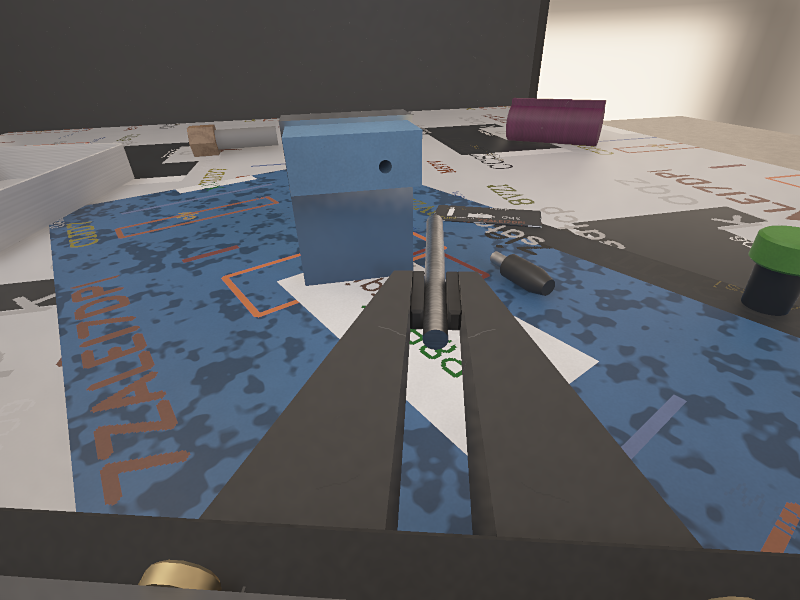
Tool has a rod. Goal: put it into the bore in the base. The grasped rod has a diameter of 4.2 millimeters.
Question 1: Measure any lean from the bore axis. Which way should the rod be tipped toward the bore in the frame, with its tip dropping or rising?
dropping

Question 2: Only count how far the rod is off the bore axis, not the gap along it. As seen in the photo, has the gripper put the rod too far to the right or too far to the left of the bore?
It has put it too far to the right.

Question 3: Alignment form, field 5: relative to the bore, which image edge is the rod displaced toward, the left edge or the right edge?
Right edge

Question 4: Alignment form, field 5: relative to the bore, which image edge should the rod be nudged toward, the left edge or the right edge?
Left edge

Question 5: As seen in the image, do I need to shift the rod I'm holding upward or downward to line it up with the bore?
upward

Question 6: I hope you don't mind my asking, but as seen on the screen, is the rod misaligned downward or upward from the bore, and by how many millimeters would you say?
Downward, 5 mm

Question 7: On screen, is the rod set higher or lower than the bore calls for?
lower

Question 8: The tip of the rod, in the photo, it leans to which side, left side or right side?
right
